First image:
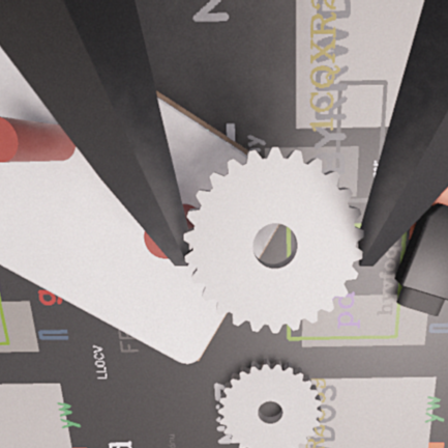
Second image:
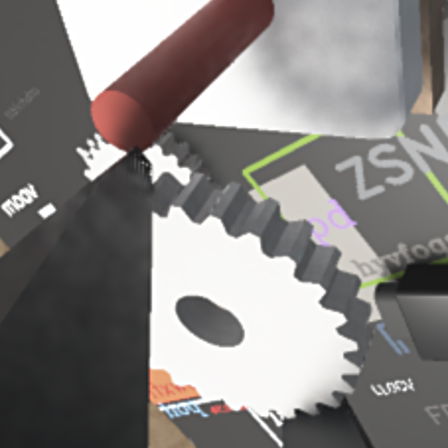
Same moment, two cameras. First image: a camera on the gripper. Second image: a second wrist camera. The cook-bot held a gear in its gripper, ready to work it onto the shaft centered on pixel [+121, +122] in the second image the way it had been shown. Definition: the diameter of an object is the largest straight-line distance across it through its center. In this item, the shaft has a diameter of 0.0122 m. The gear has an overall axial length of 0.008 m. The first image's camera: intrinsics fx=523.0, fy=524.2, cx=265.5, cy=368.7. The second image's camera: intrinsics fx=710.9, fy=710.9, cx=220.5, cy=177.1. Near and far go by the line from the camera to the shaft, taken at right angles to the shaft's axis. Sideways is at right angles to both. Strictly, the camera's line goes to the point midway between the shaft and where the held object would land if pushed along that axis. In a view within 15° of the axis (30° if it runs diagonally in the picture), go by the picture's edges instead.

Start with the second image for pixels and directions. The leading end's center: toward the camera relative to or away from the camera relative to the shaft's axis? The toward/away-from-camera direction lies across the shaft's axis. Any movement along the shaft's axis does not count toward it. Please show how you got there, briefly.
The second image: leading end at (228, 287), shaft at (121, 122)
The first image: leading end at (272, 242), shaft at (163, 238)
Let g be the gap along the axis, d the offset away from the second image's camera, and s the offset to the right in the second image
s ≈ 31.5 mm
In the second image it looks 6.0 mm out along the axis: 0.75 g + 0.65 d - 0.12 s = 6.0
In the first image it looks 19.8 mm across the axis (down is positive): 0.93 d + 0.37 s = 19.8
Solving: g = 5.4 mm, d = 8.8 mm
=> Away

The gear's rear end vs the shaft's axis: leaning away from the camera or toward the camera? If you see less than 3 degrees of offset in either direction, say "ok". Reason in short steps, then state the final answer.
Leading end at (228, 287)
10 mm back along its center line: (203, 332)
If it were straight, that would be at (200, 329)
The difference has a component of 0.8 px away from the camera
At about 3.5 px/mm, that's 0.8 / 3.5 = 0.2 mm
Its rear end leans asin(0.2 / 10) = 1° that way, so its leading end points toward the camera
=> ok

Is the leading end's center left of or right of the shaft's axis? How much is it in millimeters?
Right, 31.5 mm

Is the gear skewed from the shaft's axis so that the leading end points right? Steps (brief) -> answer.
Leading end at (228, 287)
10 mm back along its center line: (203, 332)
If it were straight, that would be at (200, 329)
The difference has a component of 4.5 px right
At about 6.2 px/mm, that's 4.5 / 6.2 = 0.7 mm
Its rear end leans asin(0.7 / 10) = 4° that way, so its leading end points left
=> No

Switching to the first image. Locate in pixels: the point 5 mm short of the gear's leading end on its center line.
(274, 244)

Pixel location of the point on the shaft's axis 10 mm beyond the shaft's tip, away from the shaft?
(157, 243)

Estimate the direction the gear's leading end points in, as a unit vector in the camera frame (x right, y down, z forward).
[-0.08, -0.38, 0.92]

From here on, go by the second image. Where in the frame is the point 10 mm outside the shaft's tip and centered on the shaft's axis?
(86, 155)

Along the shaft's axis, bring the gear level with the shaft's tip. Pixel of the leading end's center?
(241, 267)

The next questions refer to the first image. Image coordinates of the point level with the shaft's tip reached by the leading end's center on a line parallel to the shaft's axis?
(272, 239)

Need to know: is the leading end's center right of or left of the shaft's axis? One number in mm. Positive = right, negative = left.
32.7

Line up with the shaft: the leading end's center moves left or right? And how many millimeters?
Left, 32.7 mm
